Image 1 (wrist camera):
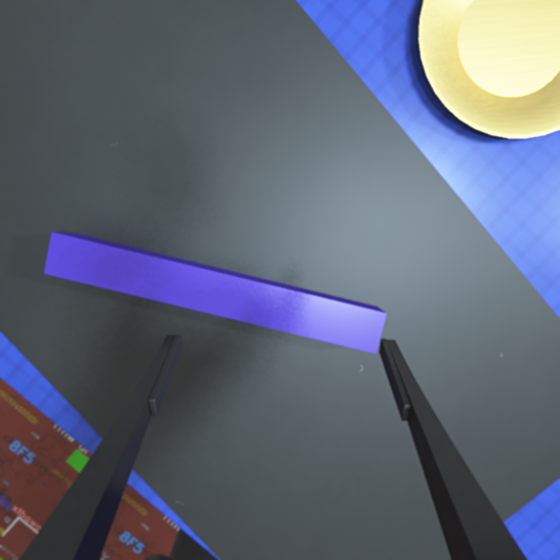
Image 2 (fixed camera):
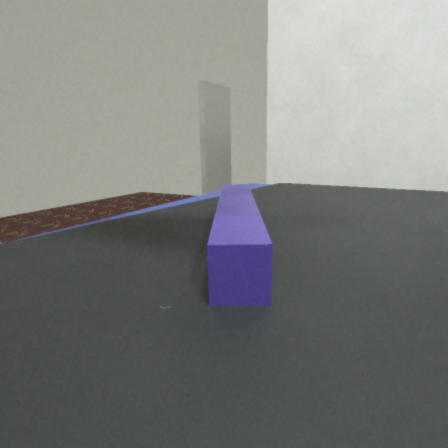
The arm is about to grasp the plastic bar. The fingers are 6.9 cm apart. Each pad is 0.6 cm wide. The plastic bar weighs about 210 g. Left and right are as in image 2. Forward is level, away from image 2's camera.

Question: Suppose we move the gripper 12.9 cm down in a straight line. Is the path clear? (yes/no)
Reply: yes
